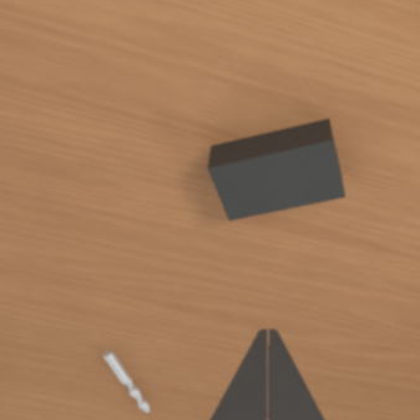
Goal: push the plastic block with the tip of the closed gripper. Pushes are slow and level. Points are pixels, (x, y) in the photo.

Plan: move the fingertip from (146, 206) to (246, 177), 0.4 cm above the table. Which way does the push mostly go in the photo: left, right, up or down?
right

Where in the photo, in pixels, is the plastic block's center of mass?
(277, 171)

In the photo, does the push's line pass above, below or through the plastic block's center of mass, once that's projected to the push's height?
Through it

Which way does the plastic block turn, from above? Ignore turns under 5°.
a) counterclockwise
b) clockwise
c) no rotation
c
